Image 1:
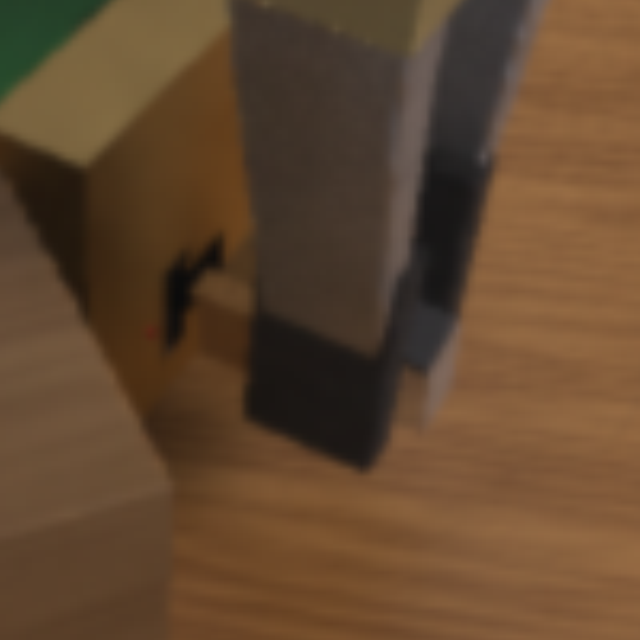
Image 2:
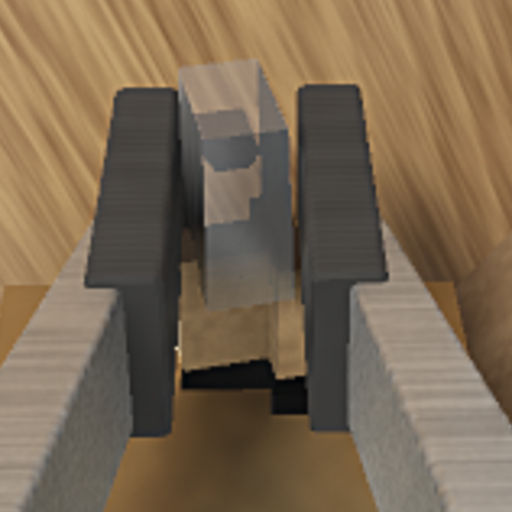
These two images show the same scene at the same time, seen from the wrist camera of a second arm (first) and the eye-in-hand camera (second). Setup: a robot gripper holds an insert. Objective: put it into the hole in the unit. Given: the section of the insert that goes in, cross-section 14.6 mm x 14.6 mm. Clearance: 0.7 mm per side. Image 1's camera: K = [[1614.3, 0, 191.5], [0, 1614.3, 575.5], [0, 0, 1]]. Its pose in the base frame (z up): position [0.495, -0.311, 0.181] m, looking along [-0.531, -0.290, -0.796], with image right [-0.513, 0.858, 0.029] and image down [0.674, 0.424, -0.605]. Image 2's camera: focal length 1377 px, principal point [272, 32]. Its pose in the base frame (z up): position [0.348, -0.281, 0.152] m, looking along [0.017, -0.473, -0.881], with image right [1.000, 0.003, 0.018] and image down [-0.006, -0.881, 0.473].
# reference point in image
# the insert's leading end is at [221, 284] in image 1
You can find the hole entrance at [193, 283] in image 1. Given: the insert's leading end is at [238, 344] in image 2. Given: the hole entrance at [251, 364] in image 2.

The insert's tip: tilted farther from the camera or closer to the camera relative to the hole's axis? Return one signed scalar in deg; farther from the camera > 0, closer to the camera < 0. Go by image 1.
-1.0
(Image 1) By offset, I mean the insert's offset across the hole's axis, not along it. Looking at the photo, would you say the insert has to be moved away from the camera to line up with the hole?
No
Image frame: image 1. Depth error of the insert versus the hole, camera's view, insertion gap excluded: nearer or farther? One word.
farther
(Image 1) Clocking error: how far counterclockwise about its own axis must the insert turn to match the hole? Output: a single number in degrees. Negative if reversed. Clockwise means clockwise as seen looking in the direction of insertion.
-11.8
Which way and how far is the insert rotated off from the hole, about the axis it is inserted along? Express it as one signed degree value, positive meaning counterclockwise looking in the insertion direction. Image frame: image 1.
+11.8°
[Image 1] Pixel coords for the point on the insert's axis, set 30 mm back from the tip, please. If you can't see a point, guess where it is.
[415, 367]
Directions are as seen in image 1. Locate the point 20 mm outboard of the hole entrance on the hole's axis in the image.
[320, 338]
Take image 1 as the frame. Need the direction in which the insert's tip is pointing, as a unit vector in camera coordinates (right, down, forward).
[-0.87, -0.42, 0.27]
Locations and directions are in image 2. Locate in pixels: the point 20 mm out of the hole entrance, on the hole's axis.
[250, 228]
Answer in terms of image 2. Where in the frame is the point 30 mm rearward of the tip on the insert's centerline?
[232, 127]
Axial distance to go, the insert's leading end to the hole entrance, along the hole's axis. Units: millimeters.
3.5 mm
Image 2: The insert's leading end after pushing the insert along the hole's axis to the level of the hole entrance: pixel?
[238, 367]
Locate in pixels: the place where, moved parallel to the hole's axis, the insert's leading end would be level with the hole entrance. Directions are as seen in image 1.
[199, 275]
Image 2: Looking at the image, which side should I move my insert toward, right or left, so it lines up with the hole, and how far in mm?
Right, 1.5 mm
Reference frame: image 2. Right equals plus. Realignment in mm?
1.5 mm
